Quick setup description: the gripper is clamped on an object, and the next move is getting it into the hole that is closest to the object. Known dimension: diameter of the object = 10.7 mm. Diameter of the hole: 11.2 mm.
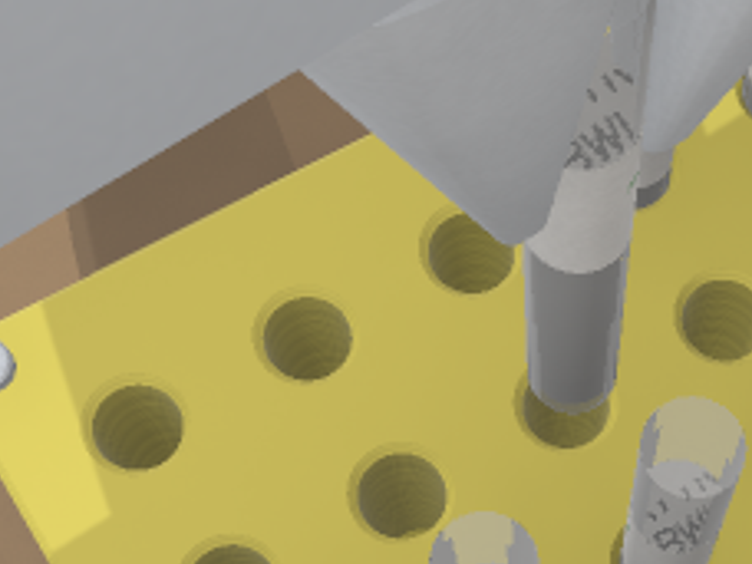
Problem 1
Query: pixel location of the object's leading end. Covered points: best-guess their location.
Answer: (571, 374)

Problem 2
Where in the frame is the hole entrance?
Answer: (566, 403)

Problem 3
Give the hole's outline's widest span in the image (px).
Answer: 88 px

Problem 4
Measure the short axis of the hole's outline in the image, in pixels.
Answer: 83 px

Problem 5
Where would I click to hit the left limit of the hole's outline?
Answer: (522, 401)

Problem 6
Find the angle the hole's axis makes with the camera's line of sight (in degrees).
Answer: 22°

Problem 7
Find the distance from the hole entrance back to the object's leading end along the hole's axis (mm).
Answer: 11 mm

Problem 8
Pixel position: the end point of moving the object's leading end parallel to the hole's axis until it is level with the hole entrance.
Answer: (570, 409)

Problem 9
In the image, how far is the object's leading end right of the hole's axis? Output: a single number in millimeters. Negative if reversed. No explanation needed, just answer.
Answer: 1

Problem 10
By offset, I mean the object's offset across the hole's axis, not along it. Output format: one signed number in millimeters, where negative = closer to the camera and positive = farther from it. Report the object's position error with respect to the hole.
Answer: -1

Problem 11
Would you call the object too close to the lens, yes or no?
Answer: Yes

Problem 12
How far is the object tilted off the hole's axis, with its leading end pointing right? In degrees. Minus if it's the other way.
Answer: 0

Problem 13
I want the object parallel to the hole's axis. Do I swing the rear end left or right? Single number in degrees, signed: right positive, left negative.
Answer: 0

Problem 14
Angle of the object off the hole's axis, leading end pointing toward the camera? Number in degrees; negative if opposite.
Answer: 0
